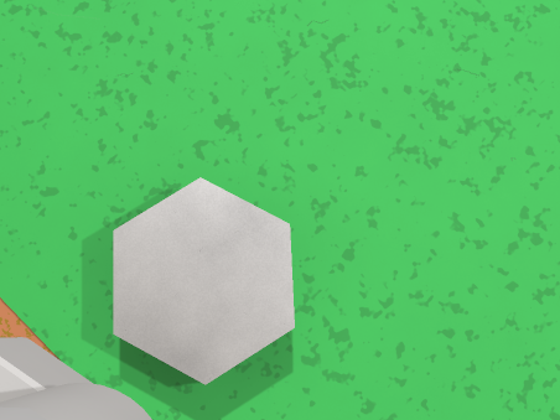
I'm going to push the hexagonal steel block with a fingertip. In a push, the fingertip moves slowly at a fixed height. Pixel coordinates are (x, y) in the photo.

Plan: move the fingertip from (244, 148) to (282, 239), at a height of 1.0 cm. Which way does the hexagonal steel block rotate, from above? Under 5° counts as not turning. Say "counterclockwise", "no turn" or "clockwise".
clockwise
